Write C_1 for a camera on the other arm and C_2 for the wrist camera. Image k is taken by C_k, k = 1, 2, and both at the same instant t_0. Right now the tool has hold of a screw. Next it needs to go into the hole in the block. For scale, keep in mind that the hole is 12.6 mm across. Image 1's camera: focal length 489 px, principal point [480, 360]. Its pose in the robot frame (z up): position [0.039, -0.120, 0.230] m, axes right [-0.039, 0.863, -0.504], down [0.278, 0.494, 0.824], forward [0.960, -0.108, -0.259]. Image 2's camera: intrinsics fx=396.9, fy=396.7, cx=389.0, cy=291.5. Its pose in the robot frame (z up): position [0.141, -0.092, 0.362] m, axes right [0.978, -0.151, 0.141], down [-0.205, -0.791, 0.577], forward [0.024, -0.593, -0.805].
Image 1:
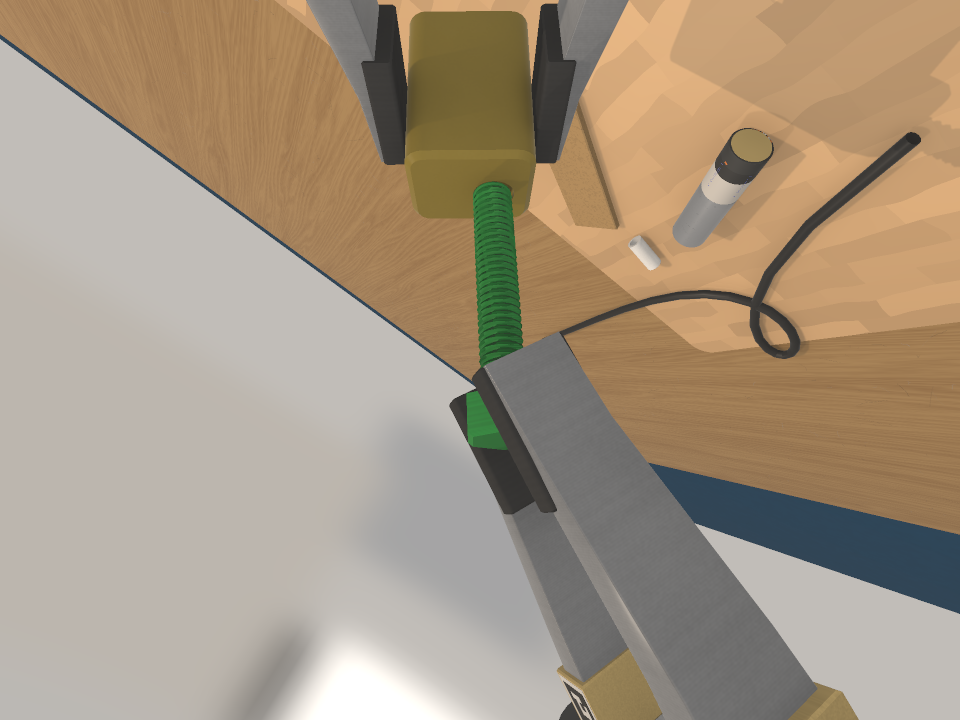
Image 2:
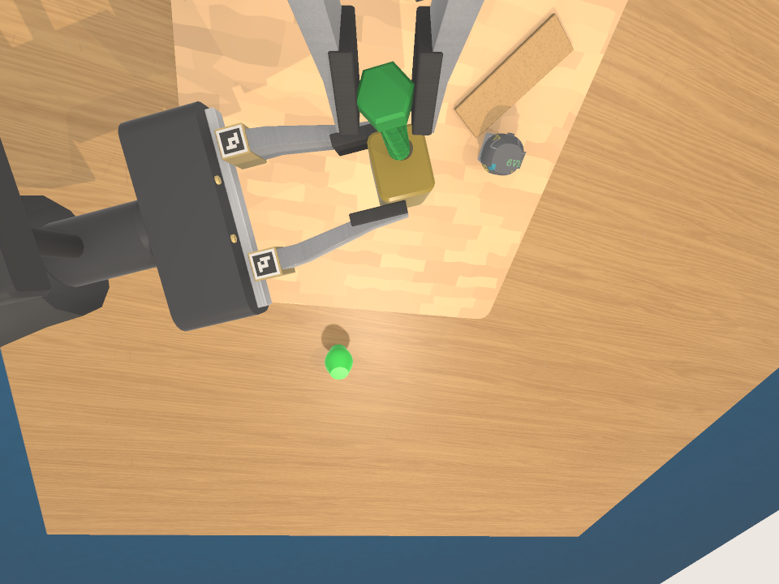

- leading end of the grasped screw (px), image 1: [492, 194]
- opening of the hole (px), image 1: [493, 194]
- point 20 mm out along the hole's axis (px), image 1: [495, 252]
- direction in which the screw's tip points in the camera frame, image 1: [-0.04, -0.91, 0.40]
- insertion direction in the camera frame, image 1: [-0.02, -0.95, 0.31]
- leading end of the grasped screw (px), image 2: [399, 149]
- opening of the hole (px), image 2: [401, 148]
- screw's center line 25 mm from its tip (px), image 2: [395, 135]
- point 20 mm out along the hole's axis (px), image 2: [403, 137]
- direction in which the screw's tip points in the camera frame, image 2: [0.09, -0.09, 0.99]
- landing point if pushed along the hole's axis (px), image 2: [398, 150]
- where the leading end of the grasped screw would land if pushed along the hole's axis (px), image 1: [491, 191]
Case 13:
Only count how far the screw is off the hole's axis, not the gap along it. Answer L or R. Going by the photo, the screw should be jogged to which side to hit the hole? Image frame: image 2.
R
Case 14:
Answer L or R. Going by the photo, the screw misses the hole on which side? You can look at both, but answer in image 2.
L
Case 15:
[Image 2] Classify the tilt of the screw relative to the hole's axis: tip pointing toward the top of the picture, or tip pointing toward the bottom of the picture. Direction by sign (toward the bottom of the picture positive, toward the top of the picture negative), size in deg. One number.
0
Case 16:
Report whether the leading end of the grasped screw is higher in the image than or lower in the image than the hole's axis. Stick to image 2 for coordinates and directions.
lower
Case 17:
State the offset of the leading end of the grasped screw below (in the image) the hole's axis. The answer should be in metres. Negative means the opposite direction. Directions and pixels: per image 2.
0.0009
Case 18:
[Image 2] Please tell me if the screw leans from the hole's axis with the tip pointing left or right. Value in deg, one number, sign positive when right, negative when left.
6
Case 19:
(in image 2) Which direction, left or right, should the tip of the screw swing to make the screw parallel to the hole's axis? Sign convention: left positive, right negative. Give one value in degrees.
6
